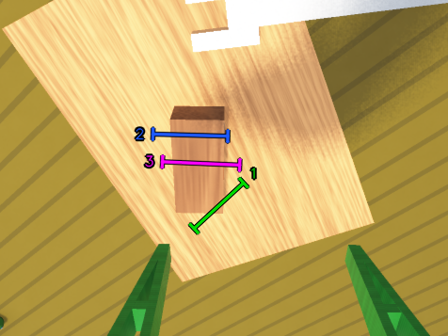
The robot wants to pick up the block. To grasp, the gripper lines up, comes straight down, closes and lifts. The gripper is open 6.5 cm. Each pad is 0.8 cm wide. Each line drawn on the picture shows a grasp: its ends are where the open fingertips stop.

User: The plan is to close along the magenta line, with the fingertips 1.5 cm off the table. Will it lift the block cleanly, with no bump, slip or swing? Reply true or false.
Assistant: true
